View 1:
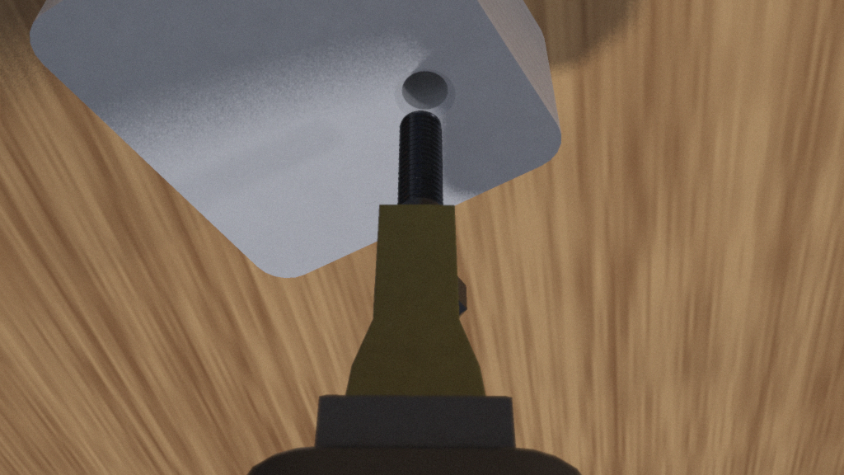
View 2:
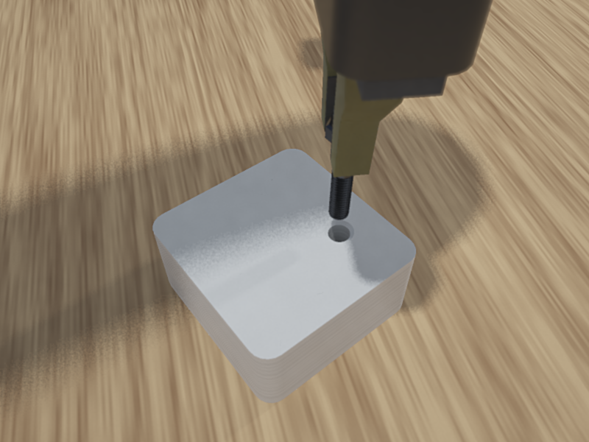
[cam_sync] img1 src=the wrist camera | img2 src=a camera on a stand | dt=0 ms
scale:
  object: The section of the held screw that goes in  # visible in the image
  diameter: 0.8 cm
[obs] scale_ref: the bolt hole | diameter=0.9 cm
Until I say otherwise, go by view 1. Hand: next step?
Tilt the held screw's rear end 3 degrees towards the camera, pivoting on its leading end. Shift the held screw 0.8 mm right. Then push it straight in.
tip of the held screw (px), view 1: [420, 126]
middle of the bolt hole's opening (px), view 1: [424, 94]
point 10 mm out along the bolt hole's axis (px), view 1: [424, 125]
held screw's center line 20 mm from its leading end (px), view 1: [420, 200]
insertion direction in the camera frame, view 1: [0.00, -0.69, 0.72]
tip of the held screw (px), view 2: [338, 212]
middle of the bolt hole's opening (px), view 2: [339, 231]
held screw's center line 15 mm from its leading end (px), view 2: [341, 186]
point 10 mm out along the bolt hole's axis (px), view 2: [340, 214]
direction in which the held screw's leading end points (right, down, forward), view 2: [0.00, 0.62, 0.78]
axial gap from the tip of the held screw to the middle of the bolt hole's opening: 10.6 mm
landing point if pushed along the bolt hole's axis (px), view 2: [337, 230]
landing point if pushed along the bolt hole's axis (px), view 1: [420, 93]
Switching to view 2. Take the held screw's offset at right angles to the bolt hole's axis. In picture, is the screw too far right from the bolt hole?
No
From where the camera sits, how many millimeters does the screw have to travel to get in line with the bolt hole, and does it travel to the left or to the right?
0.9 mm, to the right
